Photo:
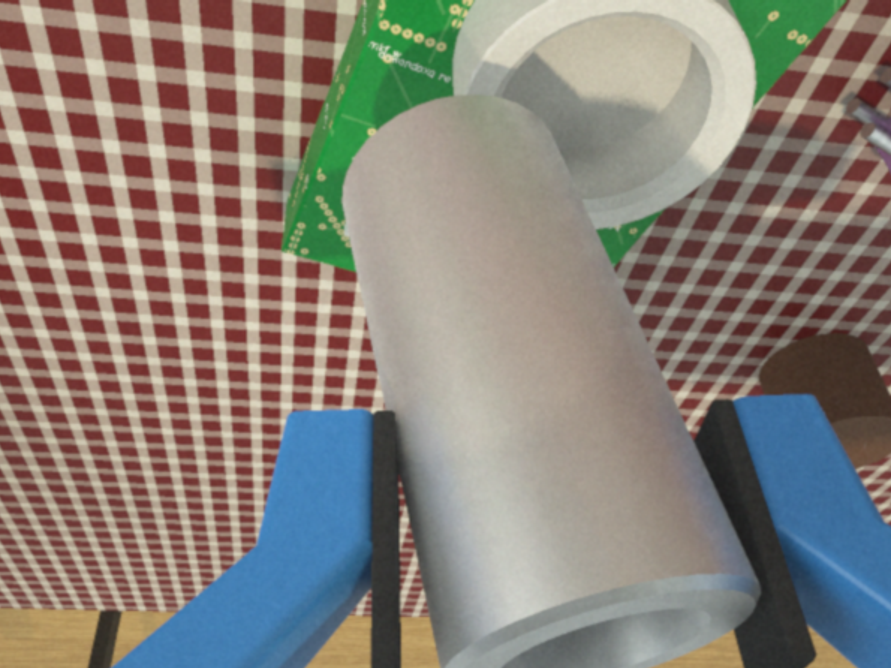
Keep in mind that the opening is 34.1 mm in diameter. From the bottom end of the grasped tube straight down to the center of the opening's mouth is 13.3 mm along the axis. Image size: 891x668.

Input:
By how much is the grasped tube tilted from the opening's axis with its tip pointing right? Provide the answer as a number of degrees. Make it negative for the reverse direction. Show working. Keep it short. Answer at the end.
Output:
Tip at (451, 189)
50 mm back along its center line: (549, 487)
If it were straight, that would be at (474, 488)
The difference has a component of 71.6 px right
At about 8.91 px/mm, that's 71.6 / 8.91 = 8.0 mm
Its back end leans asin(8.0 / 50) = 9° that way, so its tip points left
Answer: -9
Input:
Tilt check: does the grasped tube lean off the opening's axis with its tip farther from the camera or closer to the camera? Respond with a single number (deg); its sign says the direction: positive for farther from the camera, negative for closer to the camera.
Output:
-4
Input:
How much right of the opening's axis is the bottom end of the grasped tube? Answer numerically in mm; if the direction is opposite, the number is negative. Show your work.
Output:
Tip at (451, 189), opening at (603, 124)
Gap along the axis ≈ 13.3 mm
Pushed straight in, it lands at (447, 133)
Its miss has a component of 155.9 px left
Scale that way ≈ 6.39 px/mm
Offset = 155.9 / 6.39 = 24.4 mm
Answer: -24.4
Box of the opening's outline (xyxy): [497, 23, 714, 205]
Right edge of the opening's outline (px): (714, 100)
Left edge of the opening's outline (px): (498, 147)
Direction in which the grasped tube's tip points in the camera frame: [-0.20, -0.80, 0.57]
